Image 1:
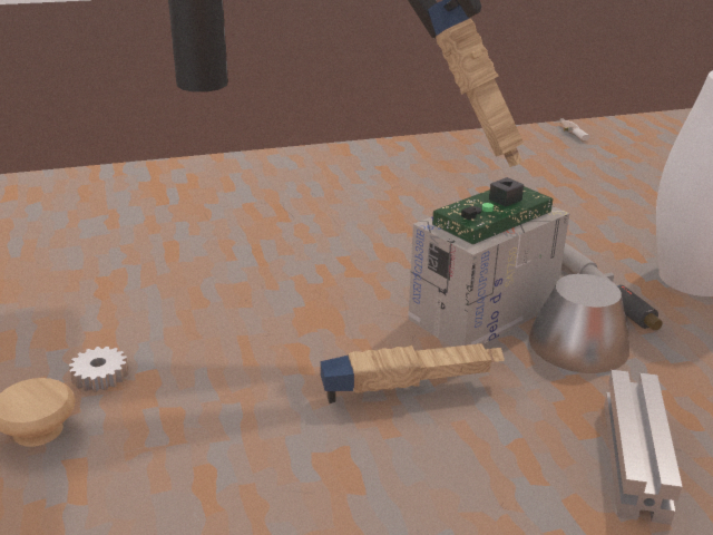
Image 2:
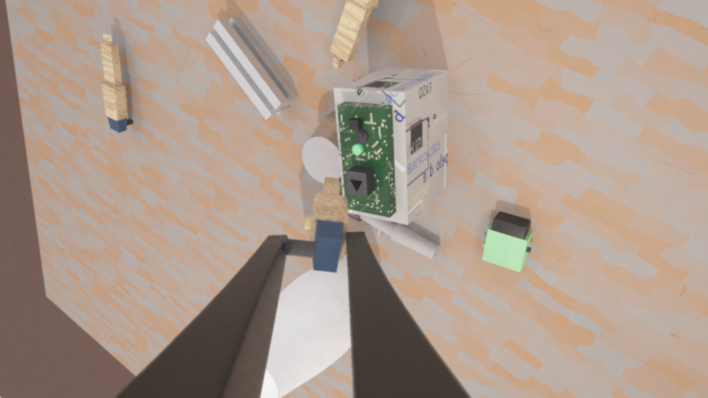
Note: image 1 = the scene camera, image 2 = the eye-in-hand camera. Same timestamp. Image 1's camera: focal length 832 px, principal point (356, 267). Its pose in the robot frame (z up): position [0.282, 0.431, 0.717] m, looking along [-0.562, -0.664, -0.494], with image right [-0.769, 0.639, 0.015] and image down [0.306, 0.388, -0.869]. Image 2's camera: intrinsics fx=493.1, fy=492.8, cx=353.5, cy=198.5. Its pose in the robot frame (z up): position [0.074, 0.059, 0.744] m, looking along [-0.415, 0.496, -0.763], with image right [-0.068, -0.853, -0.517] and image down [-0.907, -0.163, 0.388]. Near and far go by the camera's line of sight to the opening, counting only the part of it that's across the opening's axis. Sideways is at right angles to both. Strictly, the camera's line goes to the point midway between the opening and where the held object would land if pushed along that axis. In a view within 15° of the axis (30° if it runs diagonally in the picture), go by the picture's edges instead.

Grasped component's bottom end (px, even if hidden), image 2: (330, 186)
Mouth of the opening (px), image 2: (356, 184)
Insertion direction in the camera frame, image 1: [-0.01, 0.87, 0.49]
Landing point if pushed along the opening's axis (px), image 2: (344, 177)

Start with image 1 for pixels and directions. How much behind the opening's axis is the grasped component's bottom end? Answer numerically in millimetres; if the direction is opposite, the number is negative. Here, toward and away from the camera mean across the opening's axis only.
-6.4
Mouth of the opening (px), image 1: (507, 183)
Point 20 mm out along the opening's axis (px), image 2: (334, 199)
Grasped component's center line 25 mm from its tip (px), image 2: (329, 201)

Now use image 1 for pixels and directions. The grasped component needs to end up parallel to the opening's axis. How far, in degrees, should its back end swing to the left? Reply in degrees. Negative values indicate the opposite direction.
-31

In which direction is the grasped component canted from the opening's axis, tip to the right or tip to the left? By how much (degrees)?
31° right
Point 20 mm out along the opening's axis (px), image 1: (511, 146)
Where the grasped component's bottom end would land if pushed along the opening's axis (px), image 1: (513, 189)
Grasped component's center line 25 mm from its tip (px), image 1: (495, 118)
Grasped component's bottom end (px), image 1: (516, 164)

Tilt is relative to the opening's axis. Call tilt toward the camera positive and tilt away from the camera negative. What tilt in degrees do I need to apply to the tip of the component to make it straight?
-16°

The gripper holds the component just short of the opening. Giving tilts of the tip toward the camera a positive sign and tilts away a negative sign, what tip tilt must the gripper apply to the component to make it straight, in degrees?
-16°

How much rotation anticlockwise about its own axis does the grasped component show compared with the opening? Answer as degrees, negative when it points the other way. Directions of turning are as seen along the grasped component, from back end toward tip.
-10

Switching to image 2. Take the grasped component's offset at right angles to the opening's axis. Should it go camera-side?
Yes.

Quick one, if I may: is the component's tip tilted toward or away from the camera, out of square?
Away
